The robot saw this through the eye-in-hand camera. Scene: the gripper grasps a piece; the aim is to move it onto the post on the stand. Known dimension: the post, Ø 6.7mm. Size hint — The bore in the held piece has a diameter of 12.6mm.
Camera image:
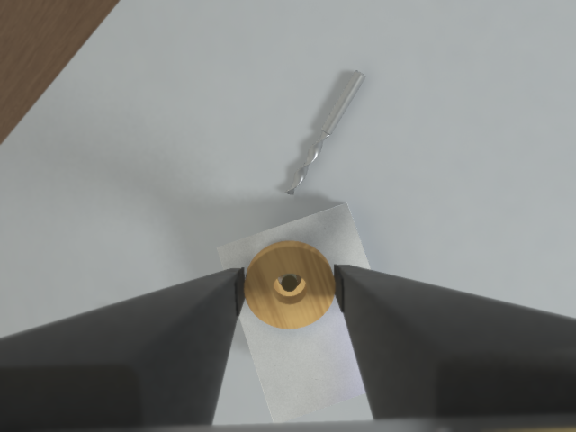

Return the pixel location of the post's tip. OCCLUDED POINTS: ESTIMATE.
[289, 283]

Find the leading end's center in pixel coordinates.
[289, 281]

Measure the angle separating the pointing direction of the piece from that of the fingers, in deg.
9

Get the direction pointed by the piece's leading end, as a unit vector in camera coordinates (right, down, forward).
[-0.03, -0.28, 0.96]

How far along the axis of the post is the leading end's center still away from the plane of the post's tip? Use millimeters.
Hard to tell when looking along the axis: probably 0 to 16 mm. A side view would settle it.

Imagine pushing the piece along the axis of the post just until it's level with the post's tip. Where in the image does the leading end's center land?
[289, 279]

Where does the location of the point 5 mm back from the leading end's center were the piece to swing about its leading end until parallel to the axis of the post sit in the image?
[289, 282]

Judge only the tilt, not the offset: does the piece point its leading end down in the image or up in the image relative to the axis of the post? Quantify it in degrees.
21° up

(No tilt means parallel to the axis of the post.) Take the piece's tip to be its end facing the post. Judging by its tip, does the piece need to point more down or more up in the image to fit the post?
down

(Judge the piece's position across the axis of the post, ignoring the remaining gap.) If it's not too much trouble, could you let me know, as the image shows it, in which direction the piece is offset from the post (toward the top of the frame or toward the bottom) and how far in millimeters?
Toward the top of the frame, 1.6 mm

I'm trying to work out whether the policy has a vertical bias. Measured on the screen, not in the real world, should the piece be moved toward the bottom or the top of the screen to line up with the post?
Bottom

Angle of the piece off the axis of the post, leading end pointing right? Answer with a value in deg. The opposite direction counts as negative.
-2
